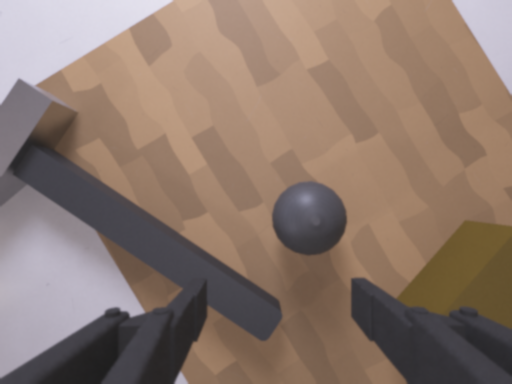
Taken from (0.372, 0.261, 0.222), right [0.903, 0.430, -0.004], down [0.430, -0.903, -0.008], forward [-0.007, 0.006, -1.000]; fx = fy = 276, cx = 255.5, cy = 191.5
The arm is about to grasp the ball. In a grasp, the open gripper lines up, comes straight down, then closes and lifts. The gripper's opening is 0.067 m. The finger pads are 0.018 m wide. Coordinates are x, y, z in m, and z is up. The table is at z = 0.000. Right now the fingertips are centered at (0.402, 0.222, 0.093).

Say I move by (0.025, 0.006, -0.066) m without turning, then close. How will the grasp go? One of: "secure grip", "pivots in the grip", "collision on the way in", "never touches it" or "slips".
never touches it

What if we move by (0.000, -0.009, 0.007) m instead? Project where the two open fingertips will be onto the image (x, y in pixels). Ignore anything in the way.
(196, 321) and (347, 320)

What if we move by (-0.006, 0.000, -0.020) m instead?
(204, 279) and (328, 278)

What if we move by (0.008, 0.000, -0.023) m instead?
(227, 288) and (349, 287)

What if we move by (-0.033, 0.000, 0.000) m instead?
(144, 267) and (287, 266)
